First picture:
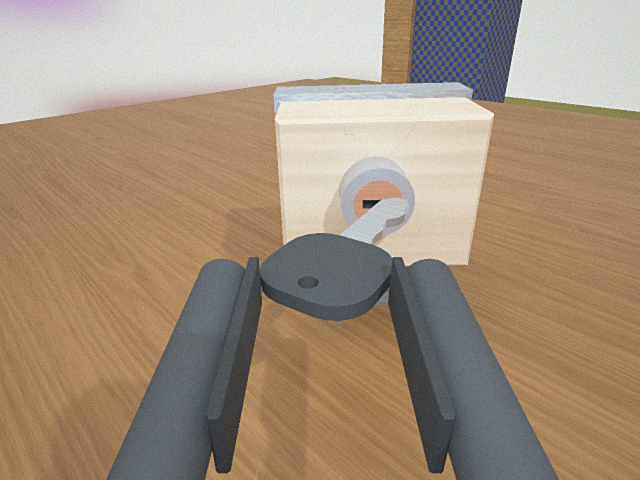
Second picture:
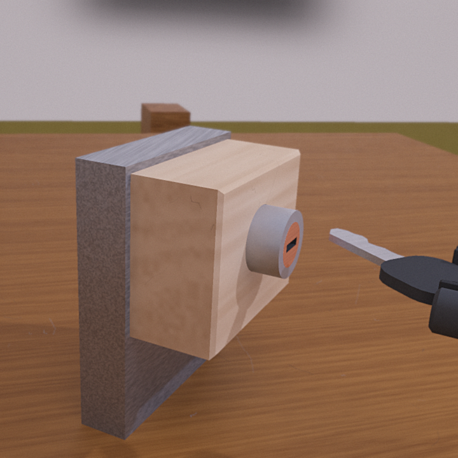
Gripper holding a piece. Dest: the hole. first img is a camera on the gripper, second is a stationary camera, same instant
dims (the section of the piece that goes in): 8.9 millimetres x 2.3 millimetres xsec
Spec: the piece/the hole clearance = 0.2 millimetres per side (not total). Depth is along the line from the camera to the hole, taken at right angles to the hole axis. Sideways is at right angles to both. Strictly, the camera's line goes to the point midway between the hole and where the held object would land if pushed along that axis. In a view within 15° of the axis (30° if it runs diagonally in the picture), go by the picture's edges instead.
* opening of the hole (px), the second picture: [291, 244]

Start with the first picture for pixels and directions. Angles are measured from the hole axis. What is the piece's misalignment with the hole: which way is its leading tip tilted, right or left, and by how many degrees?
Right, 30 degrees

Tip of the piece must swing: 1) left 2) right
1
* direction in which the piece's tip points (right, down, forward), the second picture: [-0.53, -0.32, 0.78]
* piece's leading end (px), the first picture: [401, 202]
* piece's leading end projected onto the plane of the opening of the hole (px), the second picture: [297, 225]
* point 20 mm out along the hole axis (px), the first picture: [388, 234]
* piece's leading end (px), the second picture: [333, 232]
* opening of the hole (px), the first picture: [378, 203]
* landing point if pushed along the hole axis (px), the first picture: [394, 186]
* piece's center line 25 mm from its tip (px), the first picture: [359, 241]
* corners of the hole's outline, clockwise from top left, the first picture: [362, 200], [394, 199], [393, 207], [362, 208]
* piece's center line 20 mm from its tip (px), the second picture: [379, 254]
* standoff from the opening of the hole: 12.0 mm
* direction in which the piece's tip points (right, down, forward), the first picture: [0.53, -0.43, 0.73]

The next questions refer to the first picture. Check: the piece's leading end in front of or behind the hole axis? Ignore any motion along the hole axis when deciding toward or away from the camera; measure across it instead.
in front
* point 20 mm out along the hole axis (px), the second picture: [352, 257]
